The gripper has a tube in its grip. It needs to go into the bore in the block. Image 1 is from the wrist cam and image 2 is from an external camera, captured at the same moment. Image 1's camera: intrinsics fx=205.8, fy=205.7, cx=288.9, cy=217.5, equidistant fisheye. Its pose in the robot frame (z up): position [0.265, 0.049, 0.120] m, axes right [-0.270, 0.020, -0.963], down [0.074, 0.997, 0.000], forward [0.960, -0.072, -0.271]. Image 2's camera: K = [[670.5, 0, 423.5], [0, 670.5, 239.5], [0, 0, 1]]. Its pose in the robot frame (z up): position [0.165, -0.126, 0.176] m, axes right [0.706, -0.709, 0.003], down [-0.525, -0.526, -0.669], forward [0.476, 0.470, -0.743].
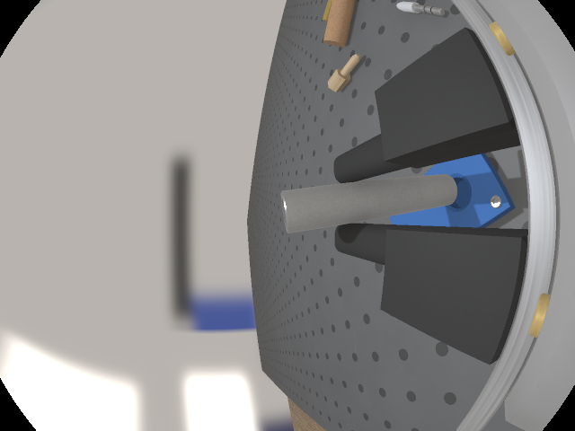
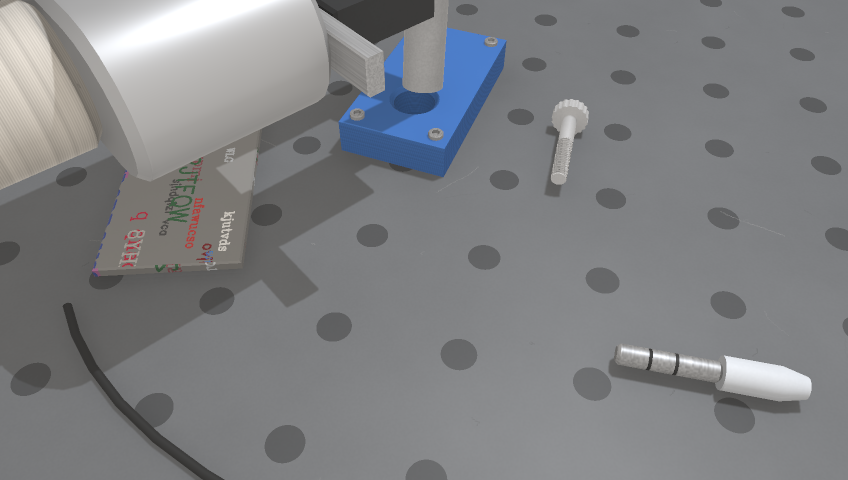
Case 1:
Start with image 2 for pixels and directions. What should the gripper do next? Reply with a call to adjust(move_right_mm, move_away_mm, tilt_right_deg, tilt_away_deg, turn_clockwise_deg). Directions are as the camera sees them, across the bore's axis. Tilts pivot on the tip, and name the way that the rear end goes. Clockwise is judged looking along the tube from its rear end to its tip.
adjust(-3.3, -1.1, -3, -14, 0)
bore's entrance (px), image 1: (455, 192)
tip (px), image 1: (446, 189)
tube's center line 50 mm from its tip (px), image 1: (365, 200)
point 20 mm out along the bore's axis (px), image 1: (436, 189)
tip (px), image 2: (422, 85)
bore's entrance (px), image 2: (414, 98)
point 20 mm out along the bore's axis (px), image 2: (414, 54)
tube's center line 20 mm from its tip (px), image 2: (425, 34)
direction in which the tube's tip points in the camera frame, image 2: [-0.05, 0.82, 0.56]
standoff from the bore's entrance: 6 mm
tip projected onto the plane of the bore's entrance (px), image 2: (422, 97)
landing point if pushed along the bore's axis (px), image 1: (450, 190)
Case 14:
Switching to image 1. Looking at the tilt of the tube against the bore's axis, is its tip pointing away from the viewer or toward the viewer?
toward
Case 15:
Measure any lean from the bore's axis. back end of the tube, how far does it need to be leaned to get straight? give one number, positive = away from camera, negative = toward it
-8.6°
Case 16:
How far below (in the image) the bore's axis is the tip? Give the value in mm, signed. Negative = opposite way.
0
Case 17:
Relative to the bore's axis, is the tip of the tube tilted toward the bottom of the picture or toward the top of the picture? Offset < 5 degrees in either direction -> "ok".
up
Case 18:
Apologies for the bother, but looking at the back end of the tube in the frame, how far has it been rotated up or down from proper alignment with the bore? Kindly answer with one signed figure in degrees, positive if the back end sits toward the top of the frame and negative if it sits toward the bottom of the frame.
-10.9°
